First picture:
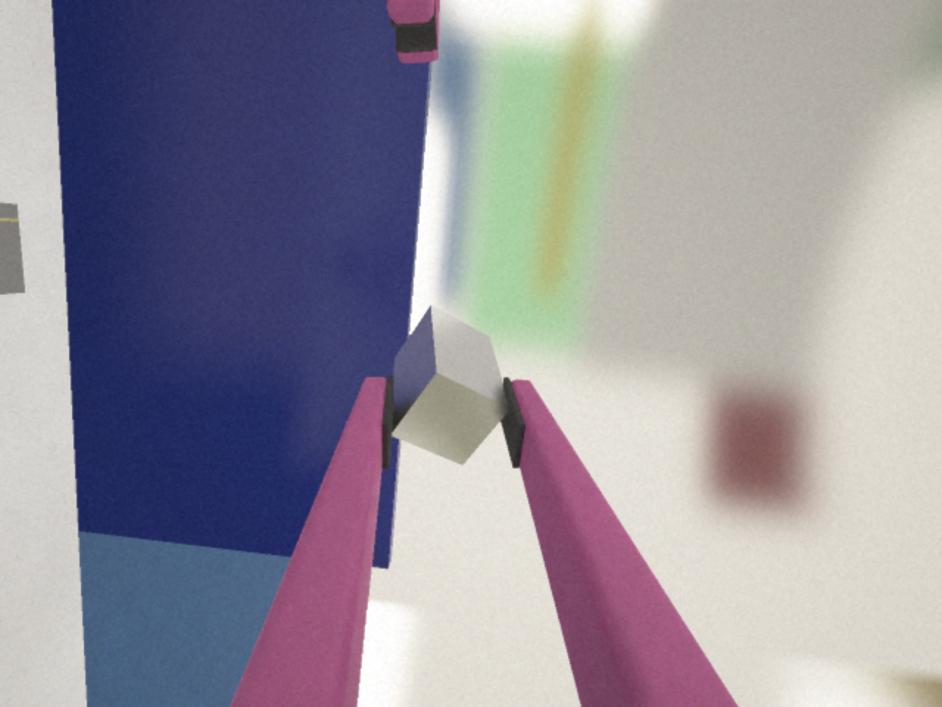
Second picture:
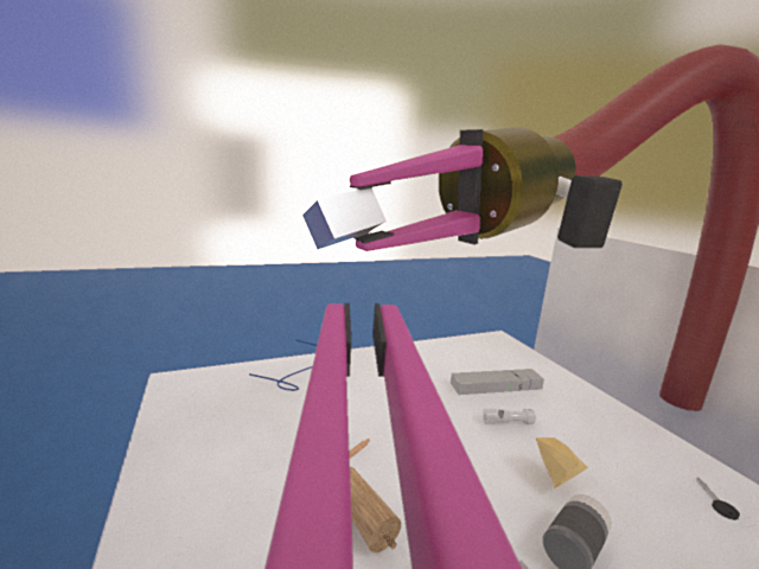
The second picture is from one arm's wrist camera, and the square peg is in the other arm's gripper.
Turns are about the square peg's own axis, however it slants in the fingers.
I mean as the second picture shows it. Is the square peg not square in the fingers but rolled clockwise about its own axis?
No

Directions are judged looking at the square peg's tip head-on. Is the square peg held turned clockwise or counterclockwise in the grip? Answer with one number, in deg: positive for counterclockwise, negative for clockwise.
+29

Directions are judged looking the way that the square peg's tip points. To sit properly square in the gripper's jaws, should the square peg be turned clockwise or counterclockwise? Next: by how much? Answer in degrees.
Counterclockwise, 29°

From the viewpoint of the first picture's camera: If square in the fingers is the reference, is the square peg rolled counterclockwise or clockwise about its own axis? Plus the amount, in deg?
Clockwise, 29°
